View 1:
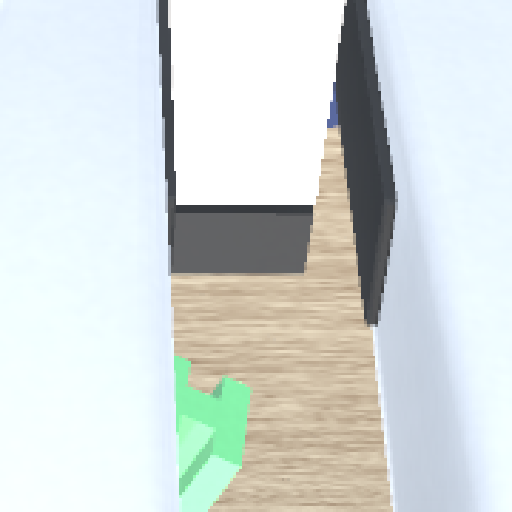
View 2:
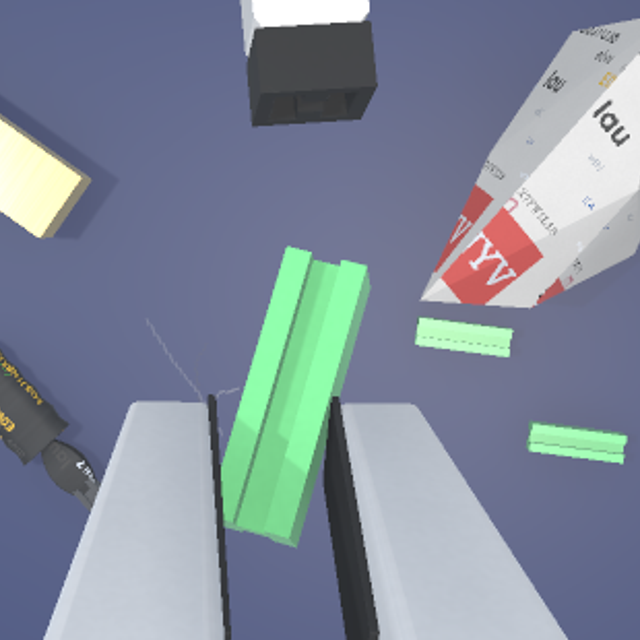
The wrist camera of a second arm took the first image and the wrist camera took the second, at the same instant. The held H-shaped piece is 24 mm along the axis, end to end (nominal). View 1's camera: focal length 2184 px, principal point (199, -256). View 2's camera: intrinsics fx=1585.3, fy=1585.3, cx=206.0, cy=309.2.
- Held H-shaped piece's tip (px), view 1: (201, 407)

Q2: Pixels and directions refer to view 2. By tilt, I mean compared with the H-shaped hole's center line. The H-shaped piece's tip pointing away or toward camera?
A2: away

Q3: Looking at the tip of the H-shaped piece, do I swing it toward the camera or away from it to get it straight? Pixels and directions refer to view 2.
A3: Toward

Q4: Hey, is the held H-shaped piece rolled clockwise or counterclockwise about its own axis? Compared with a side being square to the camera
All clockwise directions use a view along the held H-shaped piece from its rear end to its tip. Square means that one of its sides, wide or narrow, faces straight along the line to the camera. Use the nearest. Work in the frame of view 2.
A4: Counterclockwise

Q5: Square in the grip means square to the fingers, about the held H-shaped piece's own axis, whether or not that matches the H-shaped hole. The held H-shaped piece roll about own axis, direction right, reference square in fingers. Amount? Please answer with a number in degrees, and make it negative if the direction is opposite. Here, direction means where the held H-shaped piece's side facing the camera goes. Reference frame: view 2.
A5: -12
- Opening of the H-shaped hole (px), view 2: (312, 107)
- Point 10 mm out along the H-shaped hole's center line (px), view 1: (210, 306)
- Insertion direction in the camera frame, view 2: [-0.08, -0.98, 0.16]
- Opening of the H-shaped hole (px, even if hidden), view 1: (220, 212)

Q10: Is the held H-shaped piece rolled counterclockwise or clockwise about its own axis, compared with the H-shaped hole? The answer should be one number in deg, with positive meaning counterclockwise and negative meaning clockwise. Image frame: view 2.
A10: 12

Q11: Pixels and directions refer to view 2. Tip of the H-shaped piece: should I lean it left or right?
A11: Left.

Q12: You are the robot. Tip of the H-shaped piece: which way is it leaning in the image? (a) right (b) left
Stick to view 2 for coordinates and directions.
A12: a
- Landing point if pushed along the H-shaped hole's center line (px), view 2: (312, 93)
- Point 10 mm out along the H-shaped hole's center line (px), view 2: (322, 213)
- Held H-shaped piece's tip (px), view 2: (329, 267)

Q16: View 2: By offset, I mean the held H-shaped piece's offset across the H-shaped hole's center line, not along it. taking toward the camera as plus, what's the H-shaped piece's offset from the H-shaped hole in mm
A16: +4.2 mm

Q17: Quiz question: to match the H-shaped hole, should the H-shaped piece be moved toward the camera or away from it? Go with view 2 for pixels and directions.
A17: Away from it
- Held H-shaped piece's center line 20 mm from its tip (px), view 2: (265, 486)
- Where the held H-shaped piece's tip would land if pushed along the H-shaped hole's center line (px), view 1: (217, 262)
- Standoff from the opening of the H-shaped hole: 15.8 mm
